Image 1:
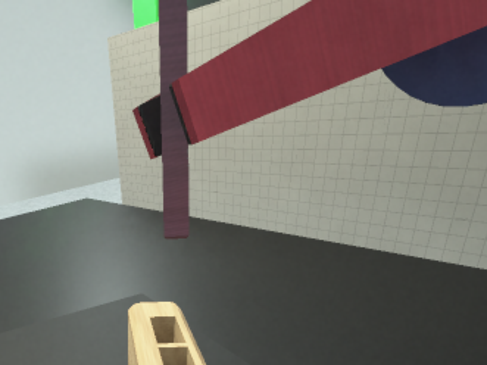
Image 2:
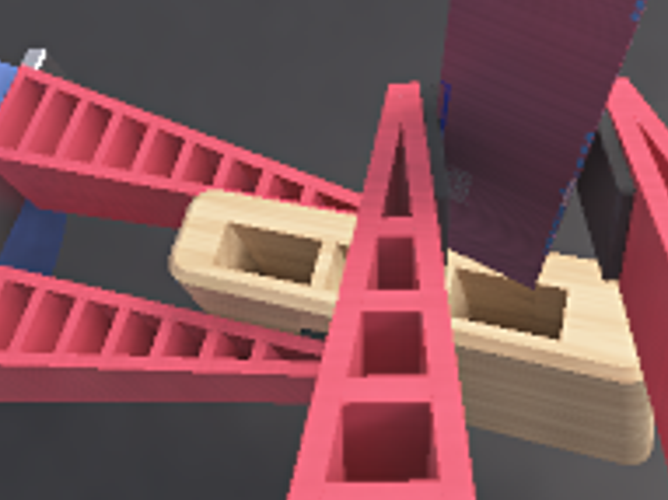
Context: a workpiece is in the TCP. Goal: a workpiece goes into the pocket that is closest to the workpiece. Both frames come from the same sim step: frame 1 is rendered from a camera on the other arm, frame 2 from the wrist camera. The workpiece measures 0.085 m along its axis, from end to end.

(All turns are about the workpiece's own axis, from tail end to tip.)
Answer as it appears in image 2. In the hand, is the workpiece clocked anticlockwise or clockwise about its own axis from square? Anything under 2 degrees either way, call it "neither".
clockwise
